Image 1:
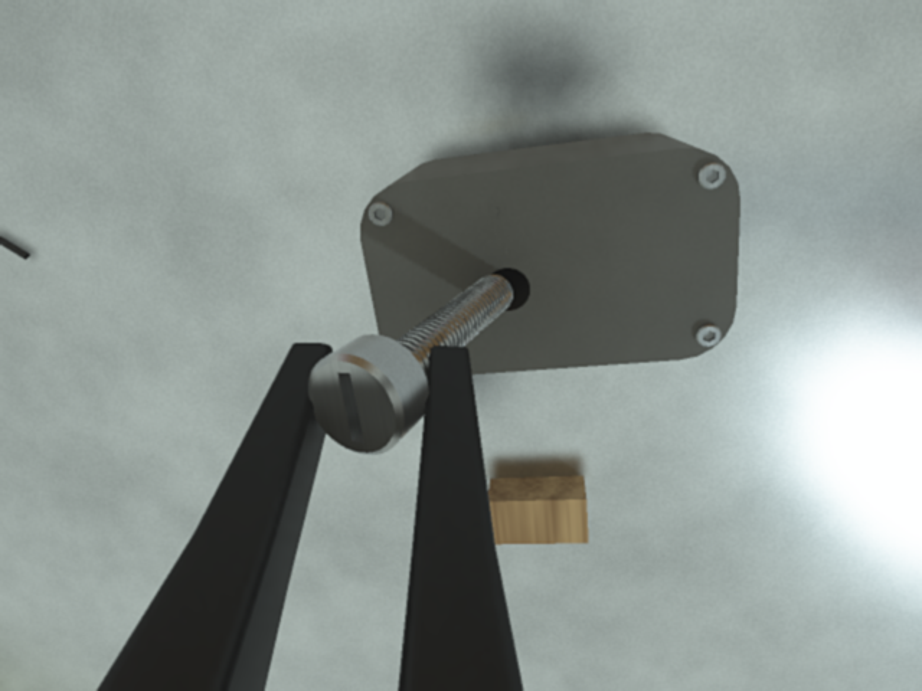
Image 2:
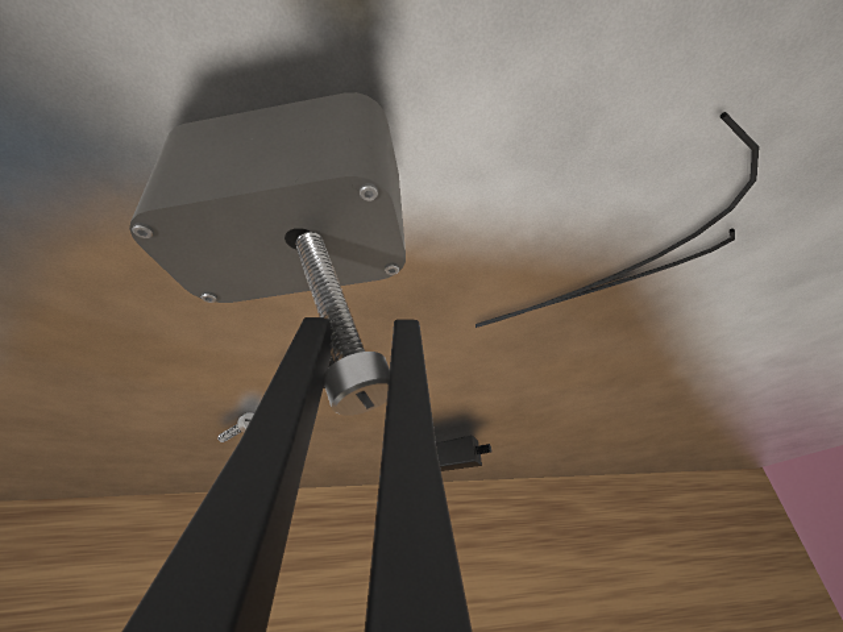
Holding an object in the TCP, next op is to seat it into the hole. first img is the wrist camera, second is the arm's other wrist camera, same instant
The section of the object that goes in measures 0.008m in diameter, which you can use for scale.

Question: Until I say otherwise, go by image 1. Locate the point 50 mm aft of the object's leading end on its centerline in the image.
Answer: (362, 399)

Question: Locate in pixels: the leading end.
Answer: (495, 292)

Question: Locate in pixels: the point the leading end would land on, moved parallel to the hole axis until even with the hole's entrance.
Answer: (495, 290)

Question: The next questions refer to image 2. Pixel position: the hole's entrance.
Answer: (301, 239)

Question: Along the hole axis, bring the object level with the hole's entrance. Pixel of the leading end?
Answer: (309, 238)

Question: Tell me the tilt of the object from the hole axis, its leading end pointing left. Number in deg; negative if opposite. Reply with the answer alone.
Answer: 17

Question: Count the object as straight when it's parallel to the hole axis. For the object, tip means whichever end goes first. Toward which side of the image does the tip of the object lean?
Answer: Left

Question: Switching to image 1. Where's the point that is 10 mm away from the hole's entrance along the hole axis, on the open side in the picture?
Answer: (505, 305)

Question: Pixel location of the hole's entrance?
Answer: (507, 289)

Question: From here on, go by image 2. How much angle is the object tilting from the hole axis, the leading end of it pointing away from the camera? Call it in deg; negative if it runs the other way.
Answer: 6

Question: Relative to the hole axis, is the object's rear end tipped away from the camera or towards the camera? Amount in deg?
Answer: Towards, 6 deg

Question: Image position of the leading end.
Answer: (309, 241)

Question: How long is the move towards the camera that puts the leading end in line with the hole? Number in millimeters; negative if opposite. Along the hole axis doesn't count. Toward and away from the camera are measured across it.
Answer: -1

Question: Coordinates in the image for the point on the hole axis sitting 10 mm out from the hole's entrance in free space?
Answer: (298, 266)
